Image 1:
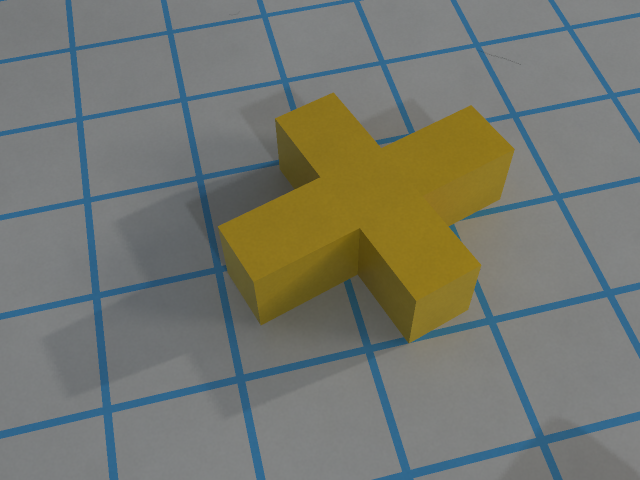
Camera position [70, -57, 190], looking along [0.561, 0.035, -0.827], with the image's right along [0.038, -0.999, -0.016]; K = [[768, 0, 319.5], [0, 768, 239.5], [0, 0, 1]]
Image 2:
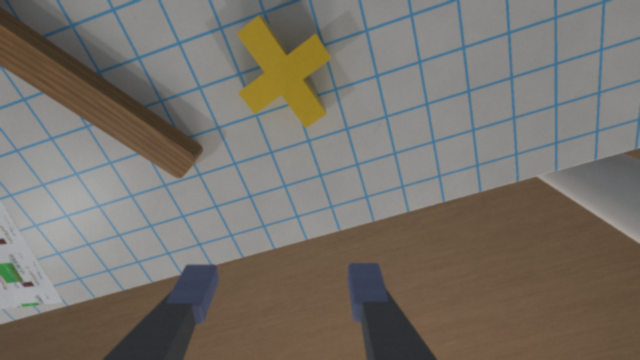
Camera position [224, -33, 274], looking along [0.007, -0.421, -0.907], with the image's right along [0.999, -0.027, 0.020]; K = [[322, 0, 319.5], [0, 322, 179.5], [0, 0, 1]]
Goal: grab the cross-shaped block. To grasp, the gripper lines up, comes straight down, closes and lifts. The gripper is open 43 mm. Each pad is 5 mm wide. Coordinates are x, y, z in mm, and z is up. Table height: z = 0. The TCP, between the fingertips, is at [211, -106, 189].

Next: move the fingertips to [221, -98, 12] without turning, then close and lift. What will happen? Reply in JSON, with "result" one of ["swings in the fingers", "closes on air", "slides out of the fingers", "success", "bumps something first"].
{"result": "slides out of the fingers"}

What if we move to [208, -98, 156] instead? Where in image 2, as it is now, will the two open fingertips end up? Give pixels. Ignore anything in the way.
[229, 203] and [333, 202]

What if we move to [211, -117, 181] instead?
[229, 280] and [345, 279]

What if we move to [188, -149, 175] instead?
[190, 330] and [290, 329]

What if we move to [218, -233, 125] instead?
[284, 353] and [347, 353]

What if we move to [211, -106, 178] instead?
[226, 252] and [344, 251]

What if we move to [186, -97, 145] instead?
[183, 190] and [281, 189]

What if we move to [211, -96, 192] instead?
[210, 254] and [349, 253]

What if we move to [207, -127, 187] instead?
[217, 314] and [335, 313]
